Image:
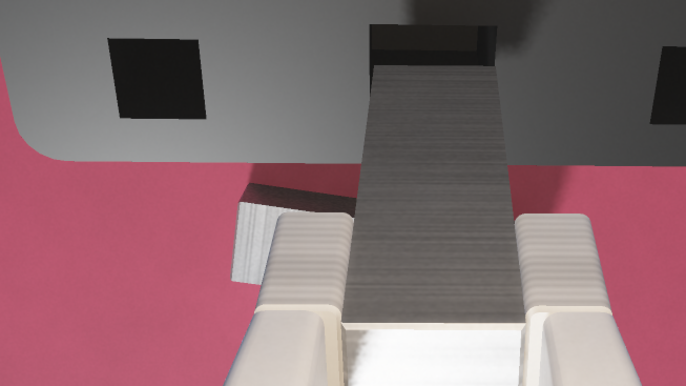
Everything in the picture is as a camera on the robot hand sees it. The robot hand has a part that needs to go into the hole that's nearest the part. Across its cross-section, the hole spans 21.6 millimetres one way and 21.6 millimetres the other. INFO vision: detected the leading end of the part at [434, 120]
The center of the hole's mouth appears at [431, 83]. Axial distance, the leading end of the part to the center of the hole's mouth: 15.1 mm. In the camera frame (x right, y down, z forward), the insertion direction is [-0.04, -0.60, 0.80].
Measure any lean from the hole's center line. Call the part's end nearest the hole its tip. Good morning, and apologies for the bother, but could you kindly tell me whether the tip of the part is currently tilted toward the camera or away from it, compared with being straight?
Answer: Away
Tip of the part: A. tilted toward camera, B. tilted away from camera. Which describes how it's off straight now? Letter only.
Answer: B
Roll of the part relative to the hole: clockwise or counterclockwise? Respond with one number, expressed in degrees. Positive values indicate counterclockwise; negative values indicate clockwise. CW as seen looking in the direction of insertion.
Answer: 1
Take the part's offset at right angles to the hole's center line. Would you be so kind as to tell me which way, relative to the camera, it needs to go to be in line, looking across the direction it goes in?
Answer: Away from the camera
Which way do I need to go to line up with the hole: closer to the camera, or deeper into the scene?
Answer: Deeper into the scene.
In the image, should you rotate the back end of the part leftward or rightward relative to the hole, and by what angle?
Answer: Rightward, 2°
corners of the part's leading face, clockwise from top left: [377, 67], [492, 67], [488, 170], [380, 170]
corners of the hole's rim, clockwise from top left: [369, 24], [497, 26], [489, 138], [369, 137]
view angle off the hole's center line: 27°
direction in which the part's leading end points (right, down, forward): [0.00, -0.54, 0.84]
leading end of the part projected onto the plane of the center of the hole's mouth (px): [431, 78]
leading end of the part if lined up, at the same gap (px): [434, 125]
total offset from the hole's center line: 1 mm
